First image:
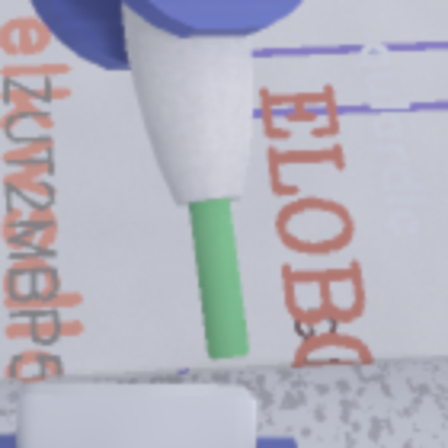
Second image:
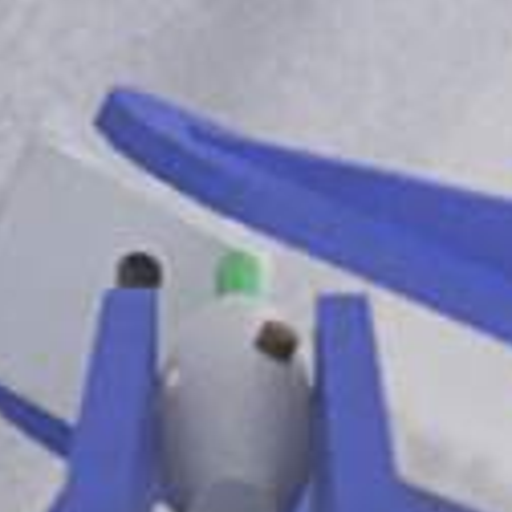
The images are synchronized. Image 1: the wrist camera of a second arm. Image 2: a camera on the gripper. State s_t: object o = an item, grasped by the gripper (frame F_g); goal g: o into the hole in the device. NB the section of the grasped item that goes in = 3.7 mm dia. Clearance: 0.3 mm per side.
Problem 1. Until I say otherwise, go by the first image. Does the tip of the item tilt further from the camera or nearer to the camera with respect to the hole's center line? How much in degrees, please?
further, 5 degrees
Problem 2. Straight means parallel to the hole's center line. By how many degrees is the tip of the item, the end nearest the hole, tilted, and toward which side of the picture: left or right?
8° to the right
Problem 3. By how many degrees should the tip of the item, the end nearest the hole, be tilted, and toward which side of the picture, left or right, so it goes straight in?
8° to the left
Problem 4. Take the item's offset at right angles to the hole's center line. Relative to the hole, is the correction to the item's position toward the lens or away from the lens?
Away from the lens
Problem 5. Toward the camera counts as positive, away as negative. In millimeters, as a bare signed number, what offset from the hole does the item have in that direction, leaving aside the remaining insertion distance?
7.0
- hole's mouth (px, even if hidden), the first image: (172, 392)
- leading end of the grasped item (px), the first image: (229, 357)
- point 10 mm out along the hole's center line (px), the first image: (173, 279)
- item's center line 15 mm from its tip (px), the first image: (206, 184)
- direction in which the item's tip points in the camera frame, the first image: [0.12, 0.94, -0.32]
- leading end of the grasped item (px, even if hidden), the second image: (238, 270)
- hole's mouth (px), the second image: (138, 277)
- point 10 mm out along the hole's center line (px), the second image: (130, 301)
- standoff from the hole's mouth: 2.4 mm
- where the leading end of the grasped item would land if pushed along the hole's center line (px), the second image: (238, 265)
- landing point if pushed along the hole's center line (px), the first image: (229, 386)
